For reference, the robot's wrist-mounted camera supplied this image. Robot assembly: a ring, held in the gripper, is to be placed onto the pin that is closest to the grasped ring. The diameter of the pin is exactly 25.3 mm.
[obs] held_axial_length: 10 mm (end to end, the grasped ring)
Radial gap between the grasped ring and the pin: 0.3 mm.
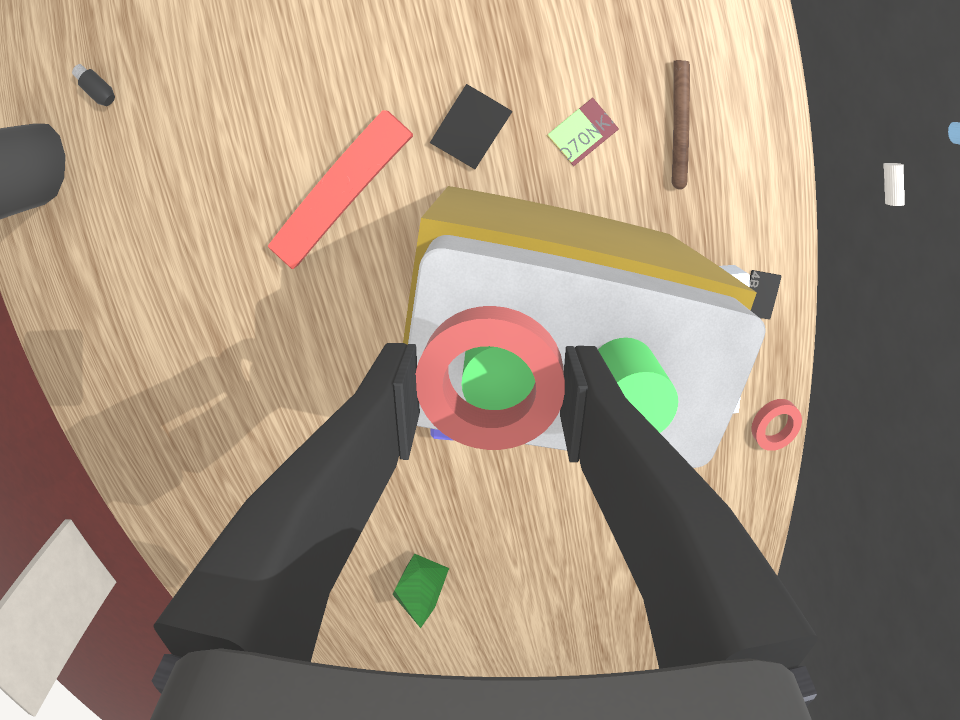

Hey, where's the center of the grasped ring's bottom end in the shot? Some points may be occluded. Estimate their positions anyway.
(492, 372)
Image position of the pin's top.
(503, 384)
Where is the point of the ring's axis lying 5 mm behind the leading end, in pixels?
(490, 380)
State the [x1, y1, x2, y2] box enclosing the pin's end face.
[461, 346, 545, 420]
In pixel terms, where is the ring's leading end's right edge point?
(563, 373)
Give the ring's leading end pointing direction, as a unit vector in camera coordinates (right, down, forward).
[0.10, -0.44, 0.89]
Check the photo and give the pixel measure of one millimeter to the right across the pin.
3.4
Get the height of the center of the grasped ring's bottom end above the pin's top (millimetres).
1.8
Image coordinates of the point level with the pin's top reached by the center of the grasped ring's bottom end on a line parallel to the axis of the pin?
(492, 369)
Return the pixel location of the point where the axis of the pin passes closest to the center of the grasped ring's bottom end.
(504, 387)
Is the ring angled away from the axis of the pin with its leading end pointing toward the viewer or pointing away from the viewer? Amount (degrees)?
1 degree toward
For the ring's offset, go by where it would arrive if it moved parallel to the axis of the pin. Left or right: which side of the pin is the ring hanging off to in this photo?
left
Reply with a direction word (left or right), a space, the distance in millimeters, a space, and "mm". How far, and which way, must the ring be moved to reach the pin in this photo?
right 3.4 mm
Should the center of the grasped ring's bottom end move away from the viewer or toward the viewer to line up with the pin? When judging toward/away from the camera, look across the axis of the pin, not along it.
away
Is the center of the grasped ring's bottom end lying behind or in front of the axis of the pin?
in front
